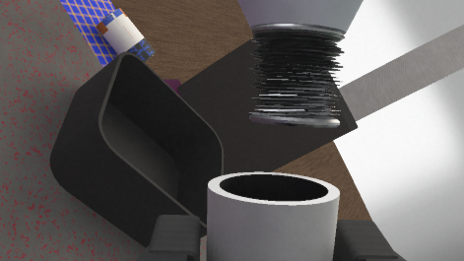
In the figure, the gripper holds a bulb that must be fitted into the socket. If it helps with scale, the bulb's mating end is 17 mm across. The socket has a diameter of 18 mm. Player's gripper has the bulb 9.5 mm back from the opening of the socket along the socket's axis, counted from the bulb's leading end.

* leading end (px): (294, 123)
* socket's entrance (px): (274, 186)
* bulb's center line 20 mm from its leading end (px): (298, 13)
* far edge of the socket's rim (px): (275, 174)
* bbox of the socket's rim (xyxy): [219, 174, 328, 201]
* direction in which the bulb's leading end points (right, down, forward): [-0.02, 0.95, 0.33]
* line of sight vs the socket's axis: 76°
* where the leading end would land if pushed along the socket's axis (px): (291, 174)
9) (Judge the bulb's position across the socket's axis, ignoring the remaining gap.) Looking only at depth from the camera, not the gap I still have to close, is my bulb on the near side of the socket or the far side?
It's on the far side.
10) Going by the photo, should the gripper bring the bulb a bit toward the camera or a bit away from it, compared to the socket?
A bit toward the camera, 10 mm.
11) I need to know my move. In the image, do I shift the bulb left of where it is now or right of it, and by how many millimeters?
Left of it, 3 mm
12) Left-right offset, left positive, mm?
-3 mm
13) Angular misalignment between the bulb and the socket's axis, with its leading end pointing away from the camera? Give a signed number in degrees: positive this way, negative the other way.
-3
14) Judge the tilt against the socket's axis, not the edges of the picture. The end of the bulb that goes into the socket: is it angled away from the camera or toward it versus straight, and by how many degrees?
Toward the camera, 3°
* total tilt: 3°
